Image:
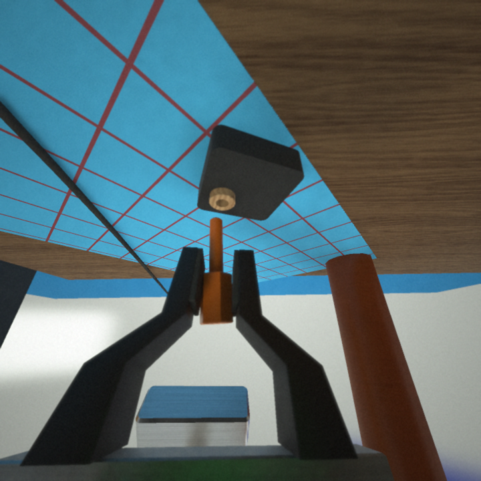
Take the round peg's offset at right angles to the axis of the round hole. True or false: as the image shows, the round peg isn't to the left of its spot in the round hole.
False
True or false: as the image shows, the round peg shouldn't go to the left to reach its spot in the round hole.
True
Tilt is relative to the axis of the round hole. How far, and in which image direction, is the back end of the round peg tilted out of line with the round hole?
2° to the right
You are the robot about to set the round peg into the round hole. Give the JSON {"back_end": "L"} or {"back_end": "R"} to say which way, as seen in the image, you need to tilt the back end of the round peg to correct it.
{"back_end": "L"}
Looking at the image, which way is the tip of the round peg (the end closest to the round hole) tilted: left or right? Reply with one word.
left
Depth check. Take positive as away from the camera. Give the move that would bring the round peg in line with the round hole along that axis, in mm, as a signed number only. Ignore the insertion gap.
-3
